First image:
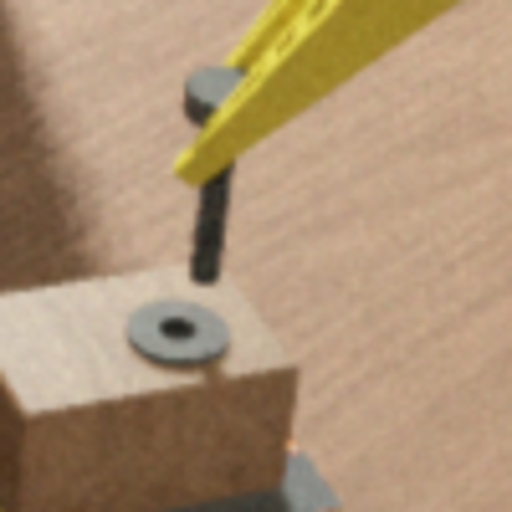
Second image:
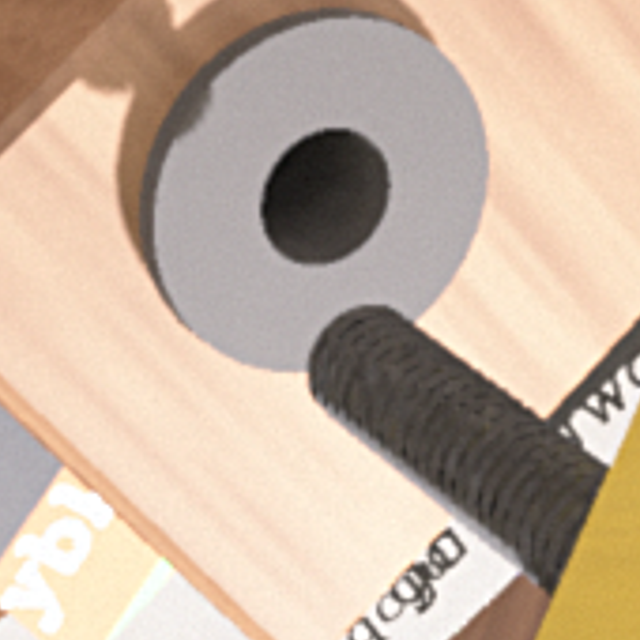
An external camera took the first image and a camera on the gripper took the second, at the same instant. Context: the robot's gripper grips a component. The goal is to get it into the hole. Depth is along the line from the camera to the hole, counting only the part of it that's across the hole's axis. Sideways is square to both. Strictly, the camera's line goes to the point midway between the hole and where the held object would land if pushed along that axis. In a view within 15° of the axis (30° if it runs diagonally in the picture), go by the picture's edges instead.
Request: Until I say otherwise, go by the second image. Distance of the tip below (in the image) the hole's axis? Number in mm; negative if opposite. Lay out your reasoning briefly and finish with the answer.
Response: Tip at (359, 360), hole at (326, 197)
Gap along the axis ≈ 8.5 mm
Pushed straight in, it lands at (279, 300)
Its miss has a component of 111.5 px down in the image
Scale that way ≈ 20.58 px/mm
Offset = 111.5 / 20.58 = 5.4 mm
Answer: 5.4
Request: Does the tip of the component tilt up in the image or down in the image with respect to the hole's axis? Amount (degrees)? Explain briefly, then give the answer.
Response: Tip at (359, 360)
10 mm back along its center line: (461, 439)
If it were straight, that would be at (461, 436)
The difference has a component of 1.7 px down in the image
At about 22.47 px/mm, that's 1.7 / 22.47 = 0.1 mm
Its tail end leans asin(0.1 / 10) = 1° that way, so its tip points up in the image
Answer: up, 1 degree
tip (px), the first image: (204, 278)
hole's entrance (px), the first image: (177, 328)
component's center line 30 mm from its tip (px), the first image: (221, 134)
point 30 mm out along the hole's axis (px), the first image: (194, 188)
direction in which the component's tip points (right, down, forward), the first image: [-0.03, 0.81, 0.59]
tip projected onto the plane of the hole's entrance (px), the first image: (199, 317)
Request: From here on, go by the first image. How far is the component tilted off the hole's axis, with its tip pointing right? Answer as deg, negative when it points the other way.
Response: 0
